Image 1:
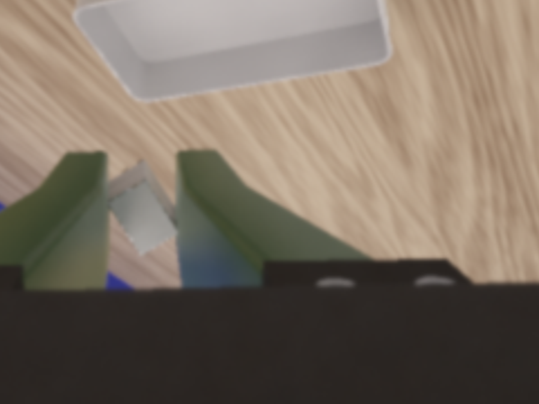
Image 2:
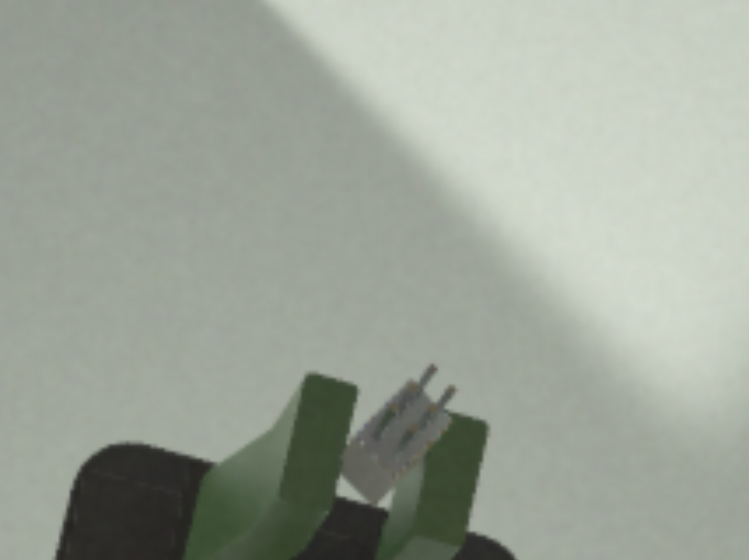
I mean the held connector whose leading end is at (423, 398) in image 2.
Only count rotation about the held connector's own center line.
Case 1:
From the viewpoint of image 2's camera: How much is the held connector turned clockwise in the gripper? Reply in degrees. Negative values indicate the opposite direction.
+31
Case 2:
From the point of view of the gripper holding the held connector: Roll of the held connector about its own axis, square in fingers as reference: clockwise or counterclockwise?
Counterclockwise
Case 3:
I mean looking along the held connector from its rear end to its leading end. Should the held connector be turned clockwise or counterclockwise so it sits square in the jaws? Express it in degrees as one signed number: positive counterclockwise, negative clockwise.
-31
